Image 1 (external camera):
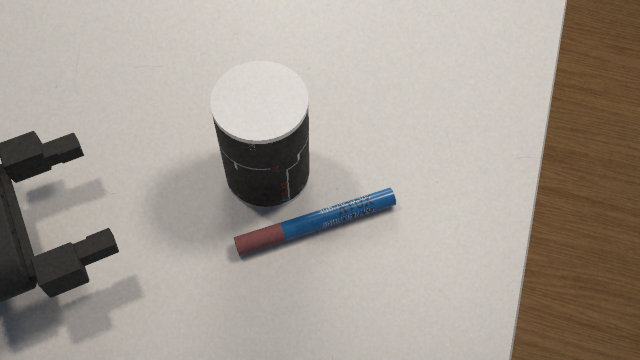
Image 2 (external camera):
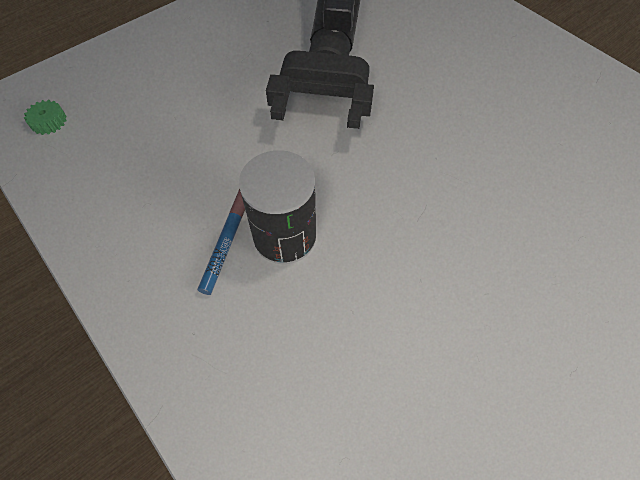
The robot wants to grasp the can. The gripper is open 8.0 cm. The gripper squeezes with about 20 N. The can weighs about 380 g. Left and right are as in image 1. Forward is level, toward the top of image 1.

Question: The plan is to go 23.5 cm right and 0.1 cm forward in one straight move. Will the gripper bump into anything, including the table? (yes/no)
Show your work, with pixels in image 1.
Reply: Path of the gripper's tip: (96, 190) to (392, 190)
Height above the table: 5.2 cm to 5.2 cm
After 11.4 cm, a finger hits the can at (221, 155).
Answer: yes
